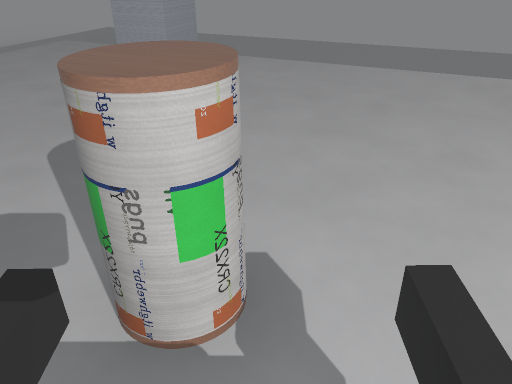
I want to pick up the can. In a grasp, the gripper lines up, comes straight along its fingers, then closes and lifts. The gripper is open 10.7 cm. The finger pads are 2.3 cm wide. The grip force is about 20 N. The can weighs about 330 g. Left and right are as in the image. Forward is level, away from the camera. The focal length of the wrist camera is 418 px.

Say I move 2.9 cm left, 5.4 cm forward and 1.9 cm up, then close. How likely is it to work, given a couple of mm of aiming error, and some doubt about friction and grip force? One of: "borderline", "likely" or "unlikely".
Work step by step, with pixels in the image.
Open fingertips: (33, 166) and (294, 163)
Their height above the table: 8.0 cm
Way in: clear.
The fingers overlap it by 2.4 cm from their tips.
Width at the pads: 6.1 cm
Once gripped, the pads press on it about 20° from head-on.
Weight: about 330 g
Center of mass: (169, 195)
The pads can hold that.
Answer: likely

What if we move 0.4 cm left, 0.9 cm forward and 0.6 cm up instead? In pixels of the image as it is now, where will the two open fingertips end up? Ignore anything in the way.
(58, 260) and (382, 257)
